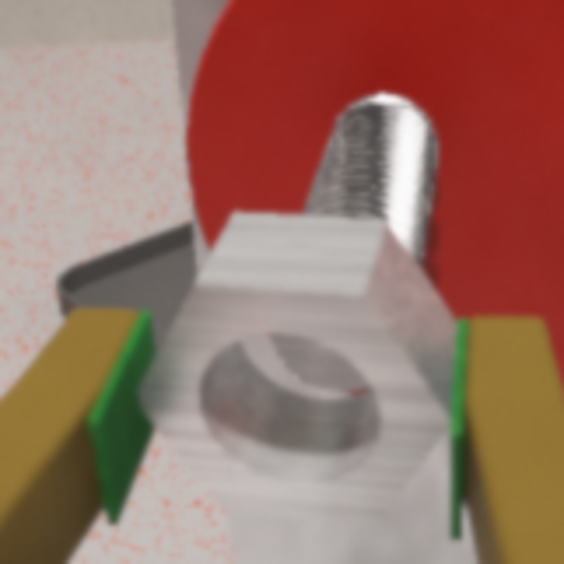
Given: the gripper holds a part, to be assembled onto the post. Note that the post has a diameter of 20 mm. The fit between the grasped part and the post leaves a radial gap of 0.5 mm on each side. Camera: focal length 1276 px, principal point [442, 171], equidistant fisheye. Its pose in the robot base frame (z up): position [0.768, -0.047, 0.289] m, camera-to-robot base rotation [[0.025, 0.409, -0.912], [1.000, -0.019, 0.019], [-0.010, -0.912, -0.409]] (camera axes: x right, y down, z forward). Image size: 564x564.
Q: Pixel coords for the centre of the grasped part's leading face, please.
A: [318, 330]

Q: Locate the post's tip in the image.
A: [337, 334]

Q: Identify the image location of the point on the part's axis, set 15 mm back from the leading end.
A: [292, 401]

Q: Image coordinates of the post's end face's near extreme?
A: [352, 278]

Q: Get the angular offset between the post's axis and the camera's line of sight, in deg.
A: 32 degrees

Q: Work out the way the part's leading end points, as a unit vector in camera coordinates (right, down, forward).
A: [0.12, -0.43, 0.89]

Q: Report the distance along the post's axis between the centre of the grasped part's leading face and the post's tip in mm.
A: 12 mm

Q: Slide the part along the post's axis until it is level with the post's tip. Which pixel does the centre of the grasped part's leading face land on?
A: [332, 281]

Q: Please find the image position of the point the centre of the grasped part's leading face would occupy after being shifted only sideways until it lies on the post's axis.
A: [325, 385]

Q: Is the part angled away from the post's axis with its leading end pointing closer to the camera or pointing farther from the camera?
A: closer

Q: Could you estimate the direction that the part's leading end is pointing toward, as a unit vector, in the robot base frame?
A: [-0.99, 0.14, 0.03]

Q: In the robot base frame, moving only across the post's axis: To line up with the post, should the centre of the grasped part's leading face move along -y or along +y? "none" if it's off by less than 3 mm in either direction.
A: none

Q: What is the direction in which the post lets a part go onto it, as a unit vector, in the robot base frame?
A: [-1.00, 0.08, 0.00]

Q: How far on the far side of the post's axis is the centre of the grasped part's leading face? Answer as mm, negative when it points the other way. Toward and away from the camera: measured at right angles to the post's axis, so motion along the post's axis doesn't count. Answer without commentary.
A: -8

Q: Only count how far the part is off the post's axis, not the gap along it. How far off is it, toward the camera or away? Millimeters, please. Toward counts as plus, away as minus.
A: +8 mm

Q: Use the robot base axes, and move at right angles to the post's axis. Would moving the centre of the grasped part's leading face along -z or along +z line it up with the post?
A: -z
